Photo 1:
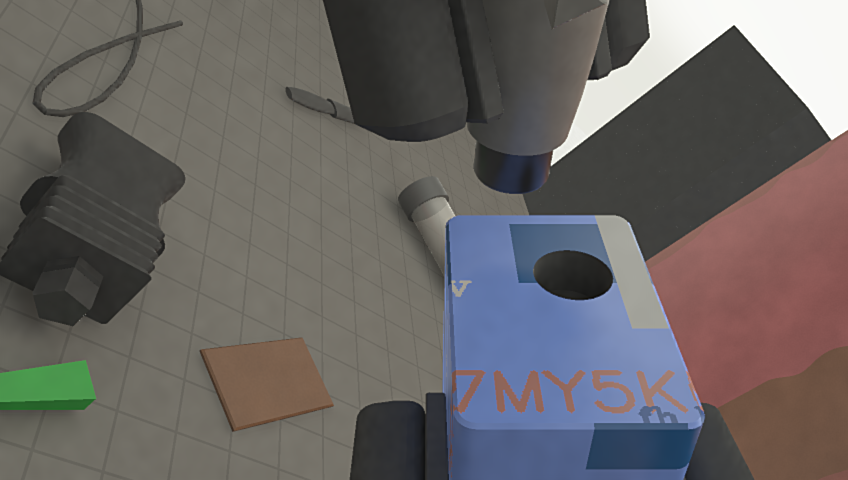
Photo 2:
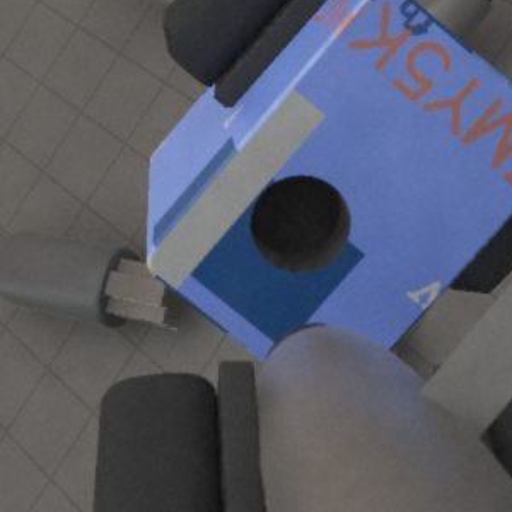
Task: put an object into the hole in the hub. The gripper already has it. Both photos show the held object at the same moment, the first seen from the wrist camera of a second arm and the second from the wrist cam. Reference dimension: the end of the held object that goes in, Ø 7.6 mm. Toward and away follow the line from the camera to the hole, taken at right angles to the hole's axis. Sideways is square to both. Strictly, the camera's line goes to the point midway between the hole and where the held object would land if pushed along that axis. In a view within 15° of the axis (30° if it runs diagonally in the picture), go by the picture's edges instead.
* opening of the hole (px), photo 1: (572, 274)
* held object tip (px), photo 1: (510, 172)
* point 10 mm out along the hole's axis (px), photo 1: (586, 188)
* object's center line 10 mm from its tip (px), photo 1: (523, 83)
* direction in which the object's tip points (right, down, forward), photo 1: [-0.04, 0.75, 0.67]
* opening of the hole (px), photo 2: (300, 224)
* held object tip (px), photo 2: (314, 372)
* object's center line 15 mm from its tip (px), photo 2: (351, 443)
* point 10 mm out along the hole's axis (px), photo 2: (316, 260)
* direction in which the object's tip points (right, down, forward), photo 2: [-0.04, -0.06, 1.00]
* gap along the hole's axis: 7.6 mm
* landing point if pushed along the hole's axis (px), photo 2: (302, 336)
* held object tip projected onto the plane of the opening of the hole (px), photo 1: (505, 233)
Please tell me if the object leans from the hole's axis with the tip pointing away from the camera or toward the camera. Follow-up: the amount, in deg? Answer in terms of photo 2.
4 deg away
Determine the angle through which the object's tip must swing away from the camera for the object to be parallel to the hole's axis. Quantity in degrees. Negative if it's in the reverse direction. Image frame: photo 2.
-4
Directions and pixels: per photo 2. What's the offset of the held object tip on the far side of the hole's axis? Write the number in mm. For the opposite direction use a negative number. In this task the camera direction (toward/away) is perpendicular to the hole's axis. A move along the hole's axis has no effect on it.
8.6
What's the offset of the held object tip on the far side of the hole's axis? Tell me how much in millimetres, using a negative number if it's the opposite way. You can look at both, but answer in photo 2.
8.6
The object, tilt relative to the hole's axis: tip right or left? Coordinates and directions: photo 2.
left
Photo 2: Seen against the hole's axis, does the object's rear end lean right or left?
right
